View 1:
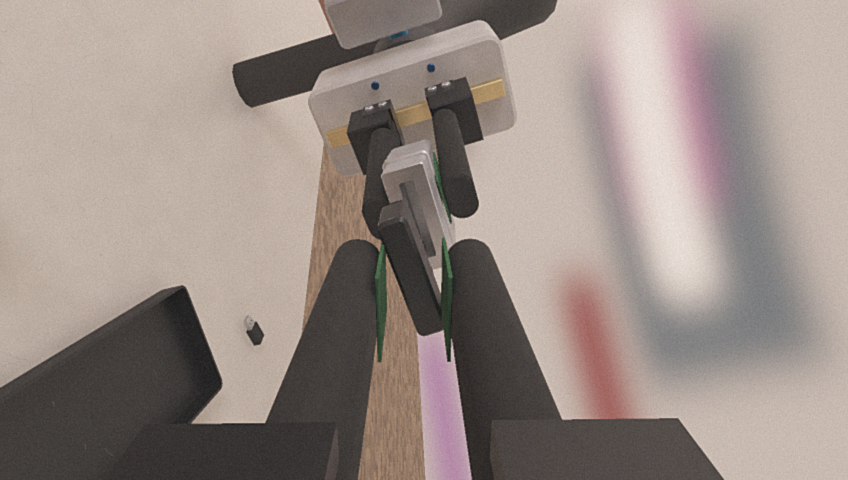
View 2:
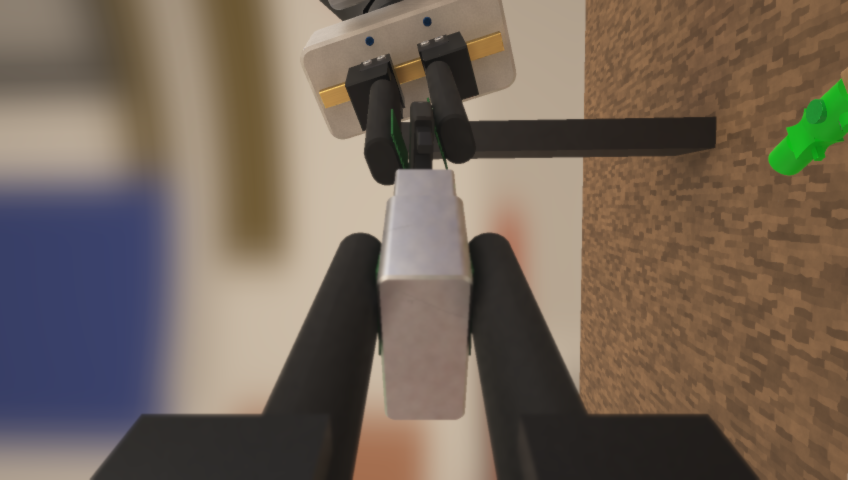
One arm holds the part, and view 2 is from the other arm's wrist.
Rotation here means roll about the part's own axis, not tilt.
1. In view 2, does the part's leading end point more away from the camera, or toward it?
toward
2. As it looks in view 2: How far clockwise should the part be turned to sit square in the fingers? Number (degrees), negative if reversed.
-19
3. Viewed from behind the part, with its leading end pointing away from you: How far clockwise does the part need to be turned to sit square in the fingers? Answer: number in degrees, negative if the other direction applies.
19
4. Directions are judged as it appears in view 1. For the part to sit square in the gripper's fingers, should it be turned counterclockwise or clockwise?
clockwise
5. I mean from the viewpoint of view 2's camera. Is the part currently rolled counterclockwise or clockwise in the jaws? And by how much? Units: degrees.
clockwise, 19°
